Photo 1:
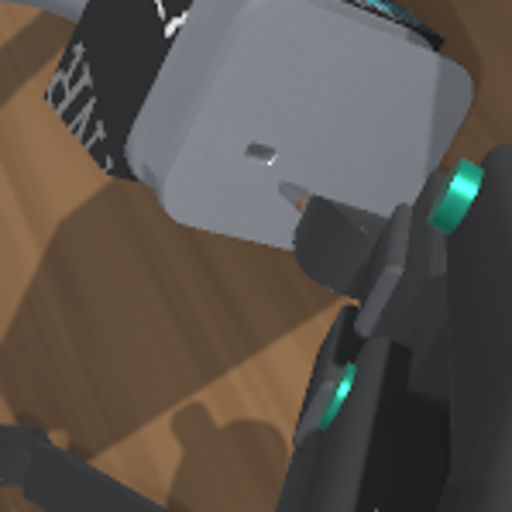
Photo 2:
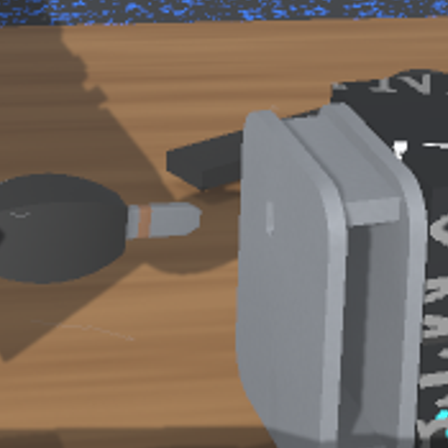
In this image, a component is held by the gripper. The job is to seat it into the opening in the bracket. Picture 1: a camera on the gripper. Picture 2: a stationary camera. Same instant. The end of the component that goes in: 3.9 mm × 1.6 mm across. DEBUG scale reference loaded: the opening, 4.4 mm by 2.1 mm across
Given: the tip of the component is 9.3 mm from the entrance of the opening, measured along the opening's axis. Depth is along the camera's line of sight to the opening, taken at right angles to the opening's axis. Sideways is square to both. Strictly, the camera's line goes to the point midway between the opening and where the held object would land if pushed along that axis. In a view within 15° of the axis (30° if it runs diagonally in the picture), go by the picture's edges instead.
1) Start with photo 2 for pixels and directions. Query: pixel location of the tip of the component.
[198, 217]
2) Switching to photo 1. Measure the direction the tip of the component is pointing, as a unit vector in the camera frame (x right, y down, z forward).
[-0.52, -0.41, 0.75]
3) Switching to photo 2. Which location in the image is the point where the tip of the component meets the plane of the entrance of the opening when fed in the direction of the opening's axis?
[271, 209]
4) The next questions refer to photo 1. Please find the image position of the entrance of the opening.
[261, 153]
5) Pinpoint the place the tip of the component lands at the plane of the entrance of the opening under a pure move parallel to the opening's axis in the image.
[253, 151]
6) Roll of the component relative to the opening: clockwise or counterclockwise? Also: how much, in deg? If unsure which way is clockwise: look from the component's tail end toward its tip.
Hard to tell from this view: probably between 7° clockwise and 21° counterclockwise. I'd look again from closer, or from another side.
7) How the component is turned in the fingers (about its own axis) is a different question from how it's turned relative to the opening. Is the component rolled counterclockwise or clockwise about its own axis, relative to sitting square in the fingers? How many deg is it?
Unclear from this view: probably between 21° clockwise and 7° counterclockwise. I'd look again from closer, or from another side.
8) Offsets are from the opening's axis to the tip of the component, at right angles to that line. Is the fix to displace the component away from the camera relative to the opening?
Yes
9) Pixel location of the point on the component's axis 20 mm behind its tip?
[362, 255]
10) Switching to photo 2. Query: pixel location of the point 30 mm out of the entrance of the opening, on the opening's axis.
[29, 246]
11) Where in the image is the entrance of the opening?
[270, 218]
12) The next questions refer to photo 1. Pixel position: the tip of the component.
[287, 185]
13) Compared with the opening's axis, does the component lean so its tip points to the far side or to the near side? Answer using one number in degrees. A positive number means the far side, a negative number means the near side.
6
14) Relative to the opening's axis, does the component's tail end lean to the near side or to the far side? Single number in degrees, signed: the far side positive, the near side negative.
-6
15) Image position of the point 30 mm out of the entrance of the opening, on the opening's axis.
[378, 273]
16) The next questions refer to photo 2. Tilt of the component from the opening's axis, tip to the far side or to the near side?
Far side
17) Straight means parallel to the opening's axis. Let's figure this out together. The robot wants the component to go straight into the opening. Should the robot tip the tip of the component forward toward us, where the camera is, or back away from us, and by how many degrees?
Forward toward us, 5 degrees.
